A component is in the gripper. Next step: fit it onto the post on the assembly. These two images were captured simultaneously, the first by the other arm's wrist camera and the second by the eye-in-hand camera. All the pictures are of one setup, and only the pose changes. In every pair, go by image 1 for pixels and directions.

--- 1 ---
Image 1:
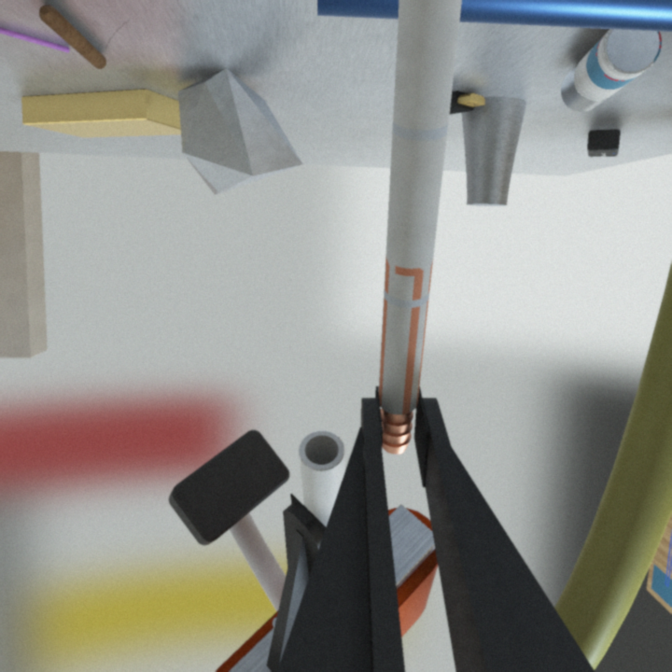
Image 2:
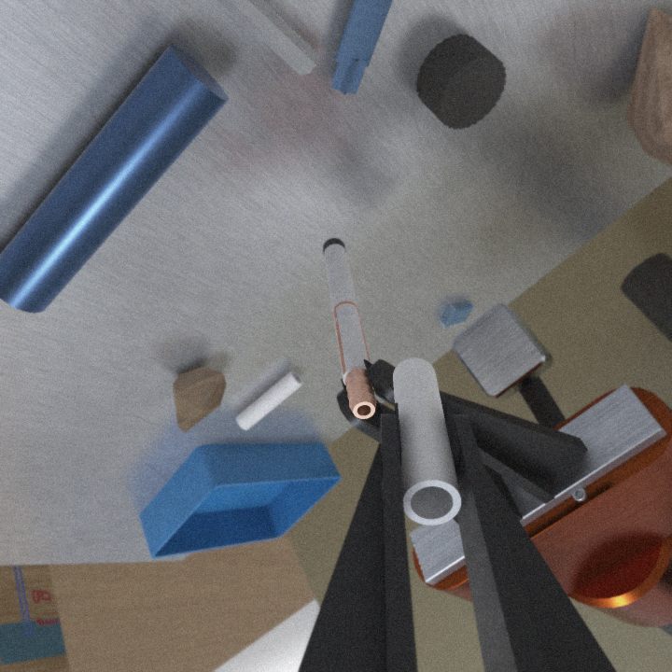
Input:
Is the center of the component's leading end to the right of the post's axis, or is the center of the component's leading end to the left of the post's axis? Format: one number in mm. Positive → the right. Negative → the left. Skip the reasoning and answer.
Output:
-18

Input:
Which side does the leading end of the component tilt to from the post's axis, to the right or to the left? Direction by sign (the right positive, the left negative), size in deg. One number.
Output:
0

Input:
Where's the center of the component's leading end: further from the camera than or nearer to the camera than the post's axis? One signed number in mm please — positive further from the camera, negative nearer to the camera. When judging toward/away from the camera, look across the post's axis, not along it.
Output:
-2
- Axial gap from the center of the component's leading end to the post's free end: 1 mm

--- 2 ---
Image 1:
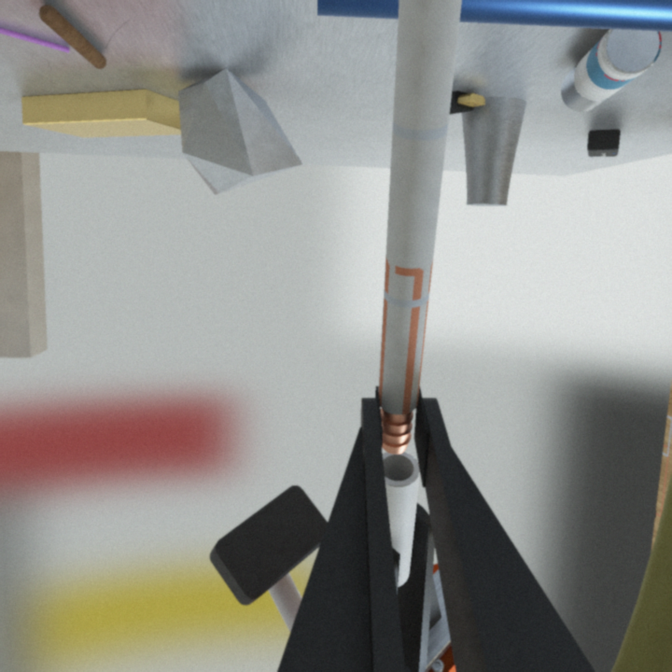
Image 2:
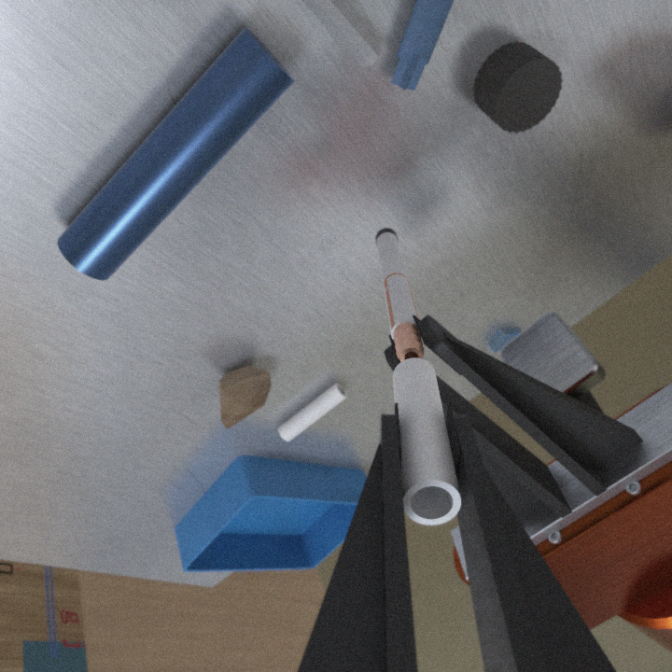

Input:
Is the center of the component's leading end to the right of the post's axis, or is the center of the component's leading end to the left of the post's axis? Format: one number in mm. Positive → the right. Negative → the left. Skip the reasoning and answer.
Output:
1

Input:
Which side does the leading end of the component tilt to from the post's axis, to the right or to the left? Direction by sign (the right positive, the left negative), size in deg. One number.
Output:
-1

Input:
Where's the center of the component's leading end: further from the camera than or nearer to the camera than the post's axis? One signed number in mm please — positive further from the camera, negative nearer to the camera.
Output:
-1
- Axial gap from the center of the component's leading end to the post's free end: 7 mm

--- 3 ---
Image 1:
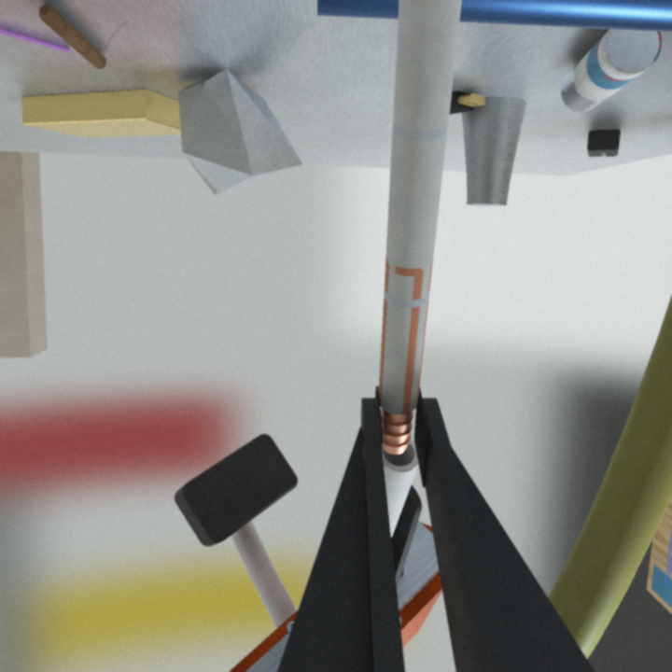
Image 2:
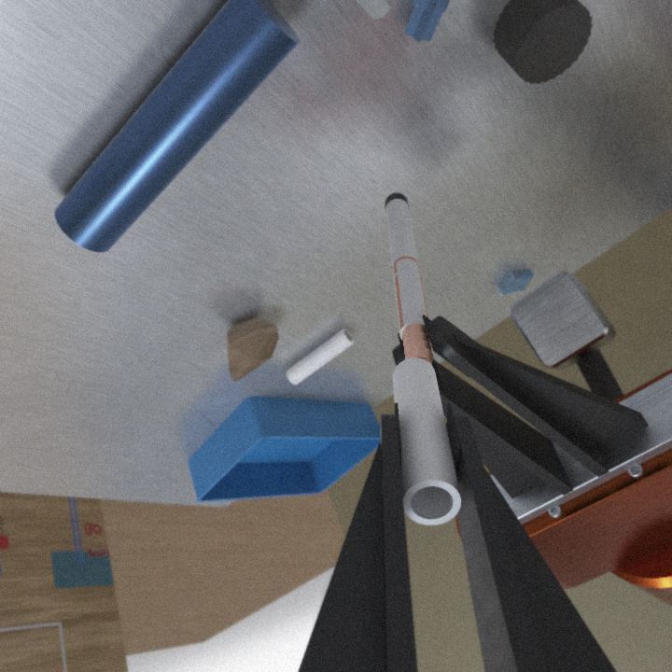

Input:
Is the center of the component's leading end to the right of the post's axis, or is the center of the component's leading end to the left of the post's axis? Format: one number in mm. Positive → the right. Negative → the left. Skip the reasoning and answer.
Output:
1

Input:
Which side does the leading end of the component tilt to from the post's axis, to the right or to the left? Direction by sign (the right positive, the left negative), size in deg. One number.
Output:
7

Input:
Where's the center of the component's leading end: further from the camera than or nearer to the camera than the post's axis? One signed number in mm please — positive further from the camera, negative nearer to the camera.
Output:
2
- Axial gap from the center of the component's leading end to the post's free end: 5 mm

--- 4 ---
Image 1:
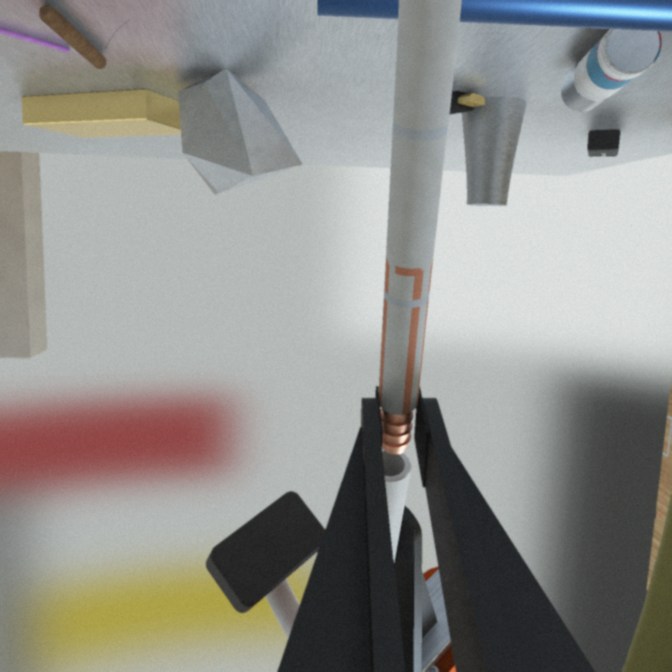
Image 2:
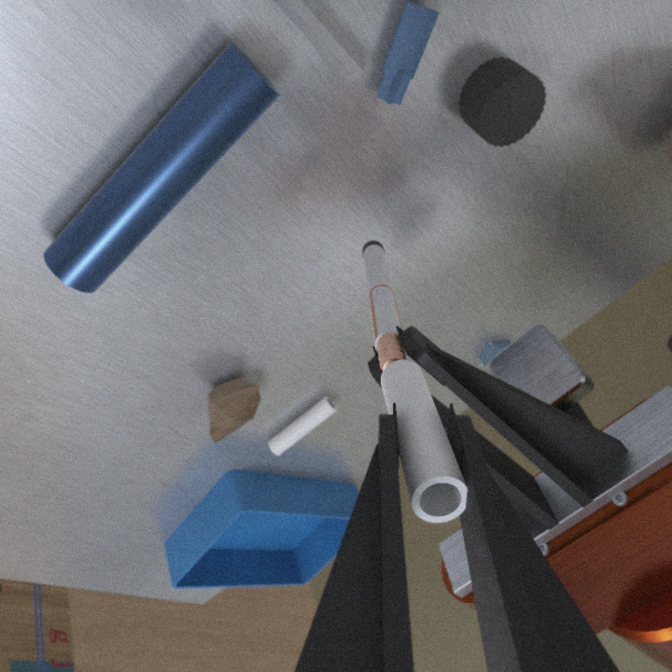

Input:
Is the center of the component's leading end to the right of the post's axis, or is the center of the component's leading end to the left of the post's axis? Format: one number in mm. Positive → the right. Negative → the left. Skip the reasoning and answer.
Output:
-1

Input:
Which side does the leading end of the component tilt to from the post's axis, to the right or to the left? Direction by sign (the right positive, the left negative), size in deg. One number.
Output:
3

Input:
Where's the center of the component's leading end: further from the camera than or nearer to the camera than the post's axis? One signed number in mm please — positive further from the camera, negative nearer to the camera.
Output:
-1
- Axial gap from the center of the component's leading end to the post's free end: 6 mm
